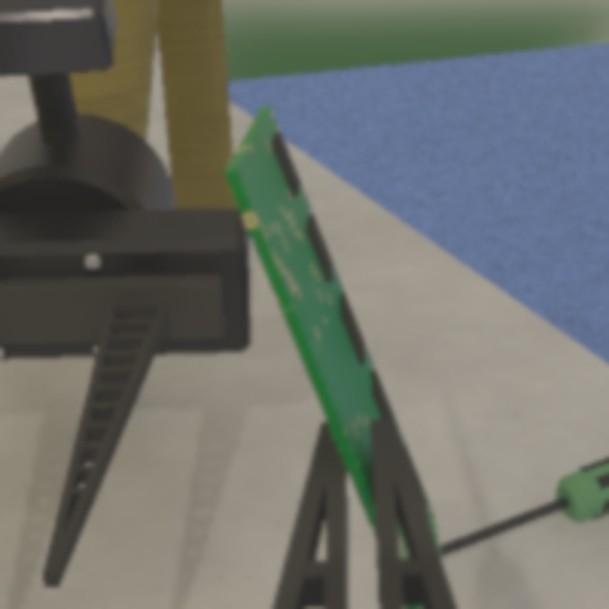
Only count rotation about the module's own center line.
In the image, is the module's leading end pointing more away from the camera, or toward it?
Away
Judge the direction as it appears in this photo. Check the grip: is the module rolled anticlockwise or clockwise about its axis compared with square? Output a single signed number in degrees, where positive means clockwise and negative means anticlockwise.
-19.3
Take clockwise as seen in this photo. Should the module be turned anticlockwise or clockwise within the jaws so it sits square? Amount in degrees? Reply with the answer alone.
Clockwise, 19.3°
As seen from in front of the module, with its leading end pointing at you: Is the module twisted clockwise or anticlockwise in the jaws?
Clockwise
